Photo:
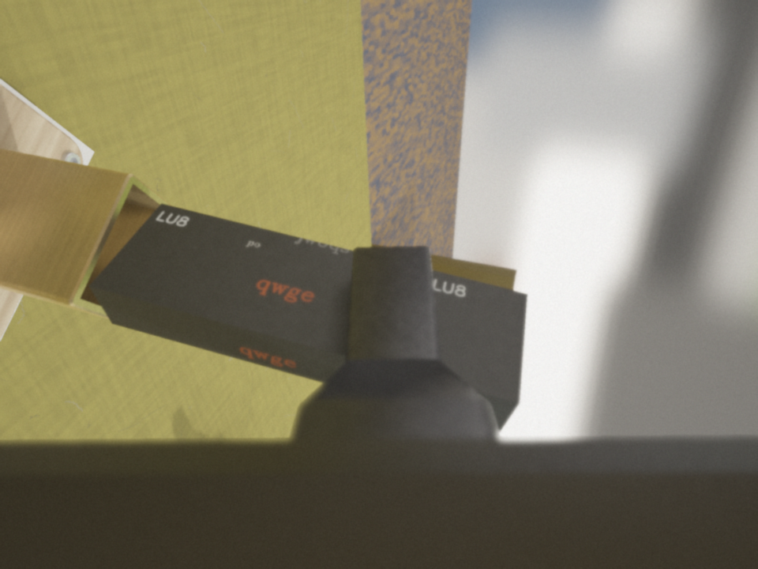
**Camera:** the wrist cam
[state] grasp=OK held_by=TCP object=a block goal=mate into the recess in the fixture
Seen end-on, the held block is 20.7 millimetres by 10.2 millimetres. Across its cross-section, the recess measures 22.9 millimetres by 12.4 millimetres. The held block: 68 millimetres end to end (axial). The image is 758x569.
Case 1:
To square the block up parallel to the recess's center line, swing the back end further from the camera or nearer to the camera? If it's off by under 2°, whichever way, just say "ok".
nearer
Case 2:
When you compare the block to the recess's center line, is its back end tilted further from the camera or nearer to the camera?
further
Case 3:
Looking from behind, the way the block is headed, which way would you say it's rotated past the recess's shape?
Clockwise.
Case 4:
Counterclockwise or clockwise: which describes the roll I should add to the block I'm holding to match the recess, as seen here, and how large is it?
Counterclockwise, 25°.
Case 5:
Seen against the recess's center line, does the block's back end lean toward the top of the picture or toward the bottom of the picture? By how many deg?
1° down
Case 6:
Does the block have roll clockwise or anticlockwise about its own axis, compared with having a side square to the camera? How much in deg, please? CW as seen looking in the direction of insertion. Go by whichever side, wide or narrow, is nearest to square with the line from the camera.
35° clockwise
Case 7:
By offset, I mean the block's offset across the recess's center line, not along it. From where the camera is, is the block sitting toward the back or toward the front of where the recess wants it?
front
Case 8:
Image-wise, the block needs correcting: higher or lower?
Higher
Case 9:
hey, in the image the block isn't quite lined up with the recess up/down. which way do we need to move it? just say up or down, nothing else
up
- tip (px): (137, 261)
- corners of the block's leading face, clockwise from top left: (161, 203), (175, 242), (111, 323), (88, 286)
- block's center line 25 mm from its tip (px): (269, 296)
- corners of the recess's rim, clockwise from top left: (133, 183), (170, 212), (126, 315), (79, 298)
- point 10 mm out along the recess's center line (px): (173, 262)
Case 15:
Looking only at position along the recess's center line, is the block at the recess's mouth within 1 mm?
no
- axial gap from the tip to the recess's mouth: 0.0067 m
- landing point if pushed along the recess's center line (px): (106, 254)
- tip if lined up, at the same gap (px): (159, 258)
